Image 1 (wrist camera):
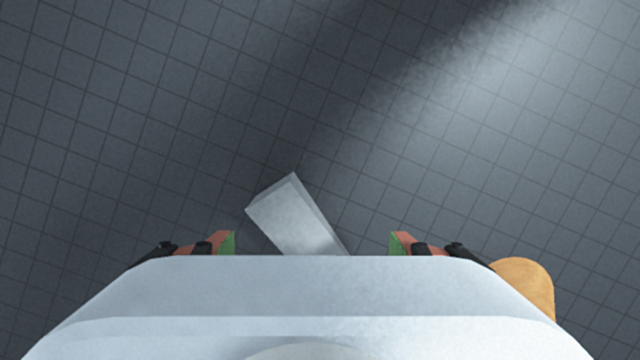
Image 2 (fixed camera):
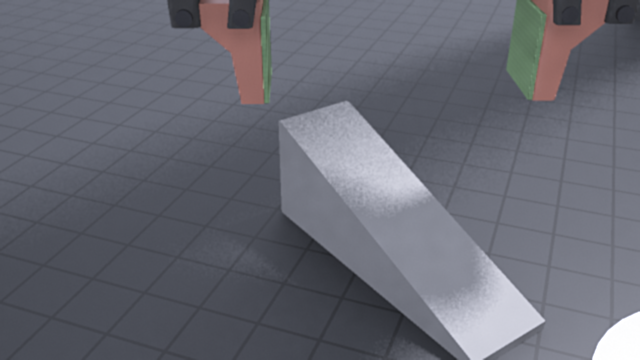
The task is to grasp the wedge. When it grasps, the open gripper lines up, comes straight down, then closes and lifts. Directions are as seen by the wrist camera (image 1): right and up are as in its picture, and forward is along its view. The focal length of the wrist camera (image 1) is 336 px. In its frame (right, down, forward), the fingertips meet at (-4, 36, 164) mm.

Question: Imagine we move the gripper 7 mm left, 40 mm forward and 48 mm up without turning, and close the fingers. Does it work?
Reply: No
